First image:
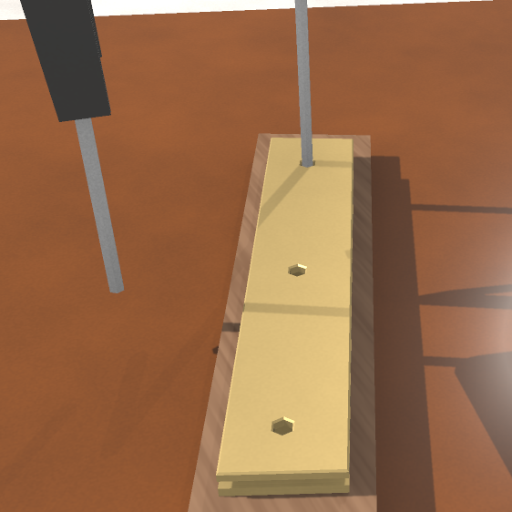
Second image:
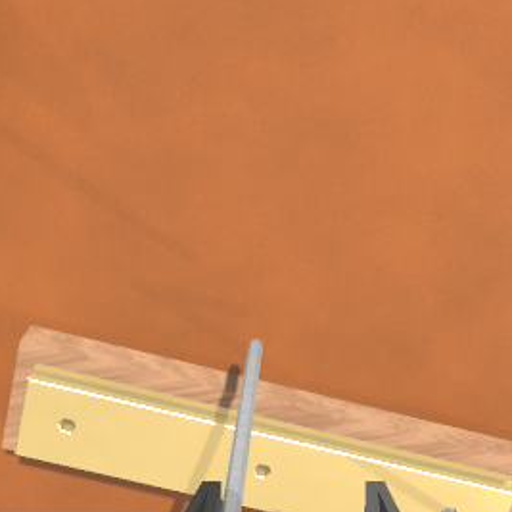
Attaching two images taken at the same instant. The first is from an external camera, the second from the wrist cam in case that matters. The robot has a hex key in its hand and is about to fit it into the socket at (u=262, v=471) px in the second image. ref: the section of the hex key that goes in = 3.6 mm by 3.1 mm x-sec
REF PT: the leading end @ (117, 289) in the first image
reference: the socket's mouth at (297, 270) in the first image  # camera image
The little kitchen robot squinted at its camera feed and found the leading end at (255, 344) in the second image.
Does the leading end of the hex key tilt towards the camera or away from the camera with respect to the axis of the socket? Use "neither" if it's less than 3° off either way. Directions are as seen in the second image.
neither
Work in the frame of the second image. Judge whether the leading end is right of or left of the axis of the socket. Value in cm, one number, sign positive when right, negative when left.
-0.6
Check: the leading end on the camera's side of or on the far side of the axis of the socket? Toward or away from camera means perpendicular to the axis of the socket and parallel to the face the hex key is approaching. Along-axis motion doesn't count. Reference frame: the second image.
camera's side
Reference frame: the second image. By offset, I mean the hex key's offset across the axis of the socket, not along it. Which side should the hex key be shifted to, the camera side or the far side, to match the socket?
The far side, 42 mm.
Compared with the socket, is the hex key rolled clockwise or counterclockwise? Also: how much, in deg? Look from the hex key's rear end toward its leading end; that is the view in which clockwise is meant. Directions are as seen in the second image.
Can't tell exactly from this view: somewhere between 8.0° counterclockwise and 36.0° counterclockwise. I'd look again from closer, or from another side.
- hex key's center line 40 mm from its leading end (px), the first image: (86, 137)
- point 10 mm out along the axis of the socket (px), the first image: (295, 237)
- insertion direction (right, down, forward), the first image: [-0.07, 0.80, 0.59]
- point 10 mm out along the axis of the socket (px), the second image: (259, 501)
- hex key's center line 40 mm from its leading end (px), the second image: (237, 471)
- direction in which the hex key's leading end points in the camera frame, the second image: [0.01, -0.33, 0.94]
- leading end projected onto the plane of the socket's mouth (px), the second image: (257, 336)
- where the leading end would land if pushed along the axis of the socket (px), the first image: (119, 300)
